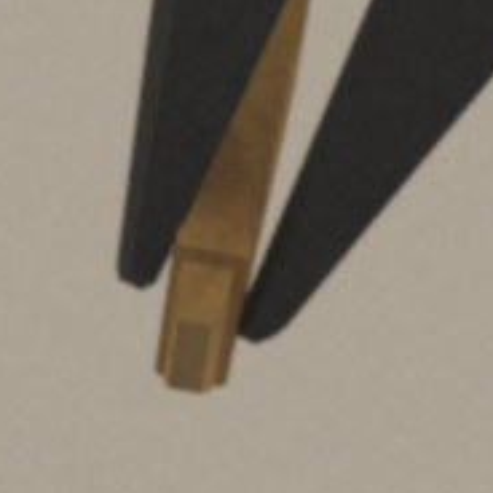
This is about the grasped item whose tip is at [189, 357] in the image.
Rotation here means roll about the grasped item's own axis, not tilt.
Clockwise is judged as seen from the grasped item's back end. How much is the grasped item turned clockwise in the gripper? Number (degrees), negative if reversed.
19
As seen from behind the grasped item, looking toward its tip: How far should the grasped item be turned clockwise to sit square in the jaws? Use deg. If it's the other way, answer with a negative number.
-19
